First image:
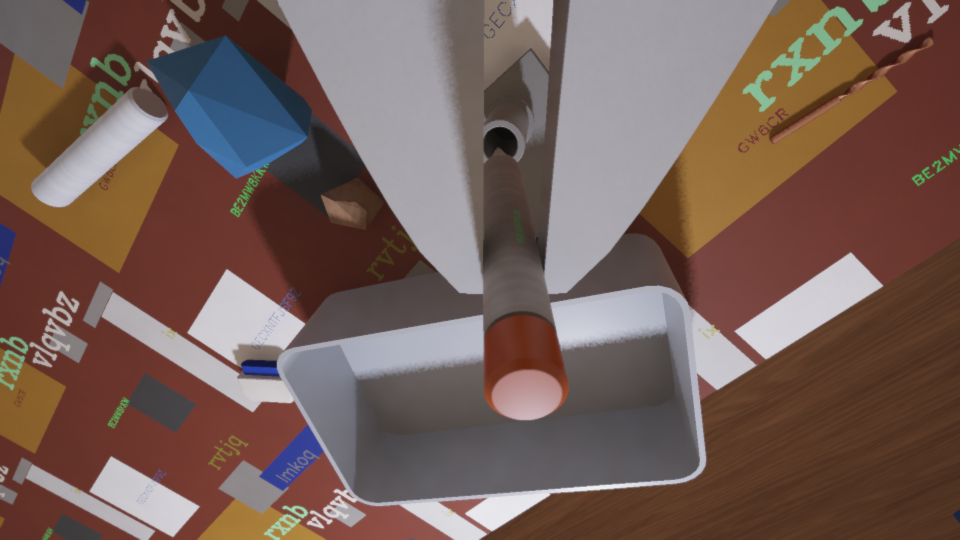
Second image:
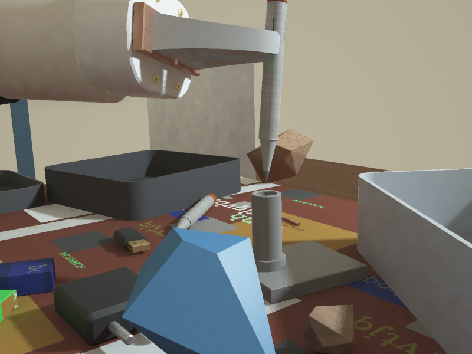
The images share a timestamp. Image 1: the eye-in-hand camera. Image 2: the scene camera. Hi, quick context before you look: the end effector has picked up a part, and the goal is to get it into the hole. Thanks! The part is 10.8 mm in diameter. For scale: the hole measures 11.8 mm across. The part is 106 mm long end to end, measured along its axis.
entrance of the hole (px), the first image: (499, 145)
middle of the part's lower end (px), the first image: (498, 148)
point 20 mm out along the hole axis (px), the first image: (493, 160)
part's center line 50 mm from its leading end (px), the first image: (505, 212)
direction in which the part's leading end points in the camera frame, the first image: [0.00, -0.51, 0.86]
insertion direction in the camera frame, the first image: [0.13, -0.46, 0.88]
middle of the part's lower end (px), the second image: (265, 181)
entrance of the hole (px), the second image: (266, 193)
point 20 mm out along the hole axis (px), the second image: (265, 157)
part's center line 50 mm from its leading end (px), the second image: (271, 89)
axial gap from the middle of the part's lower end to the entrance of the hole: 7 mm
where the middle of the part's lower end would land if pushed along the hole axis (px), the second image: (265, 193)
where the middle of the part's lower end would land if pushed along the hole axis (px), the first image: (500, 144)

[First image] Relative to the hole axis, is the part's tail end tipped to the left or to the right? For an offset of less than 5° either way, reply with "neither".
right

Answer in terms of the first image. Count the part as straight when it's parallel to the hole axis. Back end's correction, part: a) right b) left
b

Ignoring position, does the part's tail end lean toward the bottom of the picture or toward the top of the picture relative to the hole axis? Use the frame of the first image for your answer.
down

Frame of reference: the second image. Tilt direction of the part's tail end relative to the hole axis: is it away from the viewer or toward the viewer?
away

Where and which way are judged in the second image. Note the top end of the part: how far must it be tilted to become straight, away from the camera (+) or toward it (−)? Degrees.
-7°
